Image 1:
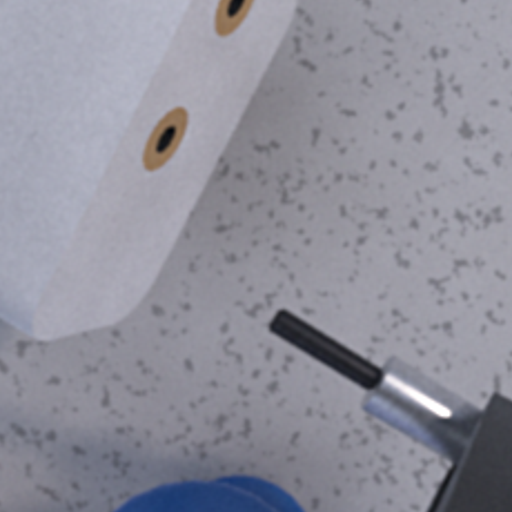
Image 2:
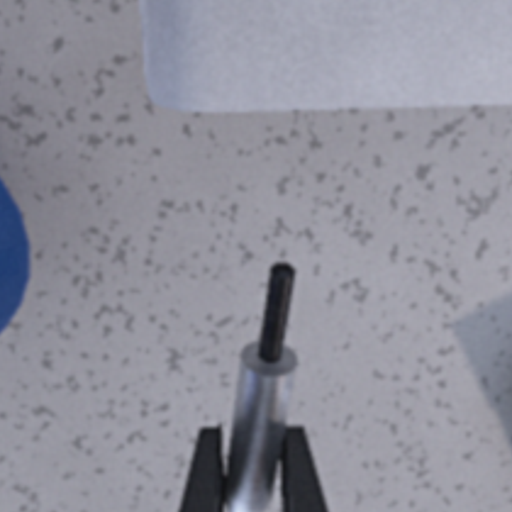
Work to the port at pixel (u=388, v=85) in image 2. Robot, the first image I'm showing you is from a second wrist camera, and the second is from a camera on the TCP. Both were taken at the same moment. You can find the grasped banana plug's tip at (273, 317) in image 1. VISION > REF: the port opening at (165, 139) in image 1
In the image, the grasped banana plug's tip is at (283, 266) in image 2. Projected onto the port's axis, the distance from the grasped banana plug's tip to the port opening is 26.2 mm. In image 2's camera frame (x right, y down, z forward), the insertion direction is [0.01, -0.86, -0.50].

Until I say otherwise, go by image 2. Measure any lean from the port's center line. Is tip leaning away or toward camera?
toward
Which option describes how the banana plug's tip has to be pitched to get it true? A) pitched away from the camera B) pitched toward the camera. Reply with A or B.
A
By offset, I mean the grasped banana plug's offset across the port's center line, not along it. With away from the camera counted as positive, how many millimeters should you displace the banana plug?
4 mm
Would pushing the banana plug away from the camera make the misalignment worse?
No
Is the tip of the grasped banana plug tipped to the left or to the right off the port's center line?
Right
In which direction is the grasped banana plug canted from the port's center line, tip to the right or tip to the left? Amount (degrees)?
Right, 7°
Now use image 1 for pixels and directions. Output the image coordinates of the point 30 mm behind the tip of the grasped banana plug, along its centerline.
(443, 421)
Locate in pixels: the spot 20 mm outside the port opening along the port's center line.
(285, 210)
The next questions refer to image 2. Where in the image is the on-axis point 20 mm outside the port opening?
(377, 221)
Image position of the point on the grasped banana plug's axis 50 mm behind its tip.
(248, 489)
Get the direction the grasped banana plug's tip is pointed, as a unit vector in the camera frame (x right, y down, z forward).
[0.11, -0.75, -0.66]
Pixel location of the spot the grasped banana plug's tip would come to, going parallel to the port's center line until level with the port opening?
(288, 89)
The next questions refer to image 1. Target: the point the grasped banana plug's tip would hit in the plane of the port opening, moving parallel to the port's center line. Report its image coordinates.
(117, 225)
